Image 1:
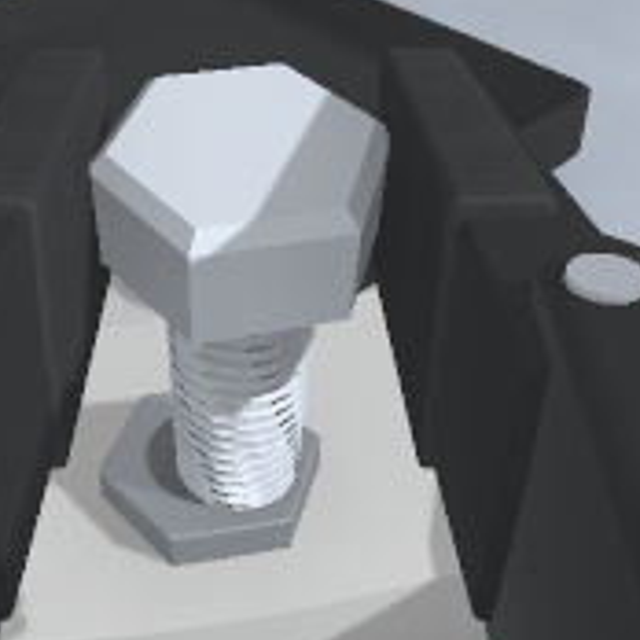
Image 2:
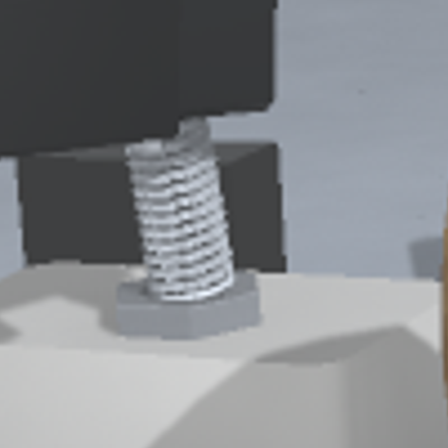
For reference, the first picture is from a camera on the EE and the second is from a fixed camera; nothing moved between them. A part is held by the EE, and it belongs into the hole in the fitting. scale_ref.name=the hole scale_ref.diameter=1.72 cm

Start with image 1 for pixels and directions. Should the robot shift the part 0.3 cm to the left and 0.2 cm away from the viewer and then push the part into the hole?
Not yet. Swing the part's top 8° away from the viewer, pivoting on its tip. Then make that move, and guide it straight in.
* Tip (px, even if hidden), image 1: (237, 461)
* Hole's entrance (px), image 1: (211, 453)
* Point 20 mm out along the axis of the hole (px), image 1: (209, 344)
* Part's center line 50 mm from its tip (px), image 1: (243, 165)
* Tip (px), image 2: (192, 286)
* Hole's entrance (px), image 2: (186, 287)
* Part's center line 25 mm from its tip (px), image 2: (171, 155)
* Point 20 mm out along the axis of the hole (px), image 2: (178, 179)
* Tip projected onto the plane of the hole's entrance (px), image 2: (193, 292)
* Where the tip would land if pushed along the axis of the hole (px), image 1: (237, 466)

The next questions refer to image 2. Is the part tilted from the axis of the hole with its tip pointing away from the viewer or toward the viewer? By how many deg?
Away, 6°
